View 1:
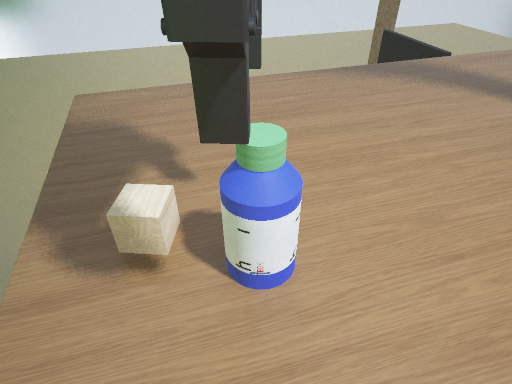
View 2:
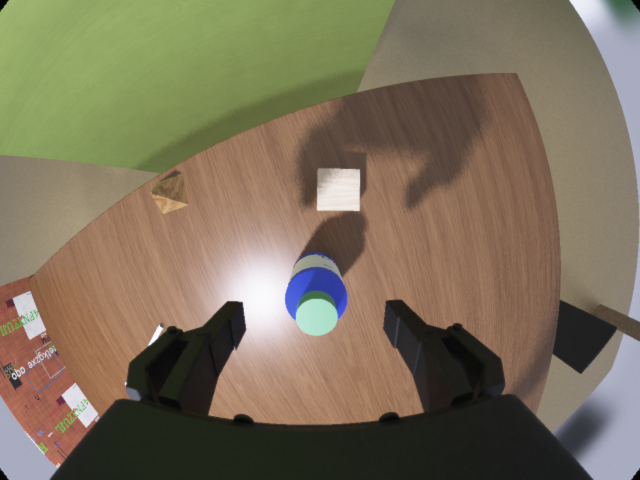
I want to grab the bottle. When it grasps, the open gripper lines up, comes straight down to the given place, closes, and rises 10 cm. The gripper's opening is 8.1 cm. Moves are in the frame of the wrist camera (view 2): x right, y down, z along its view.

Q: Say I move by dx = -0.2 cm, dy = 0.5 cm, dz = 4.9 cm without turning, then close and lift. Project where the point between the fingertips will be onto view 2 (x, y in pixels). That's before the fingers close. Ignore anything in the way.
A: [313, 304]

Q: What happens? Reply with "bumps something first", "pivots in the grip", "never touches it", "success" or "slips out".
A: success

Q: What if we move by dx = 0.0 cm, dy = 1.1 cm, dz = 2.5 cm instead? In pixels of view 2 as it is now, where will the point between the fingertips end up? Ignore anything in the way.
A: [315, 320]

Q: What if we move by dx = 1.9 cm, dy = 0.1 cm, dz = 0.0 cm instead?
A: [347, 318]

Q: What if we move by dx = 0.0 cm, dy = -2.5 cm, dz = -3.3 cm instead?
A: [312, 284]

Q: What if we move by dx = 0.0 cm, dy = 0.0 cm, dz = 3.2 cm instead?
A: [315, 303]

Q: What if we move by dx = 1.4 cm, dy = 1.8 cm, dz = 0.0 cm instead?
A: [339, 346]

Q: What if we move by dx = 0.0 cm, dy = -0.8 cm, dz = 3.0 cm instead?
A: [315, 293]

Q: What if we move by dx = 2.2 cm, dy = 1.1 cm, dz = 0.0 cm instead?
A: [353, 334]

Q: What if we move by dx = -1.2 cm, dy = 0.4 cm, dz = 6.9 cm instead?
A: [302, 296]
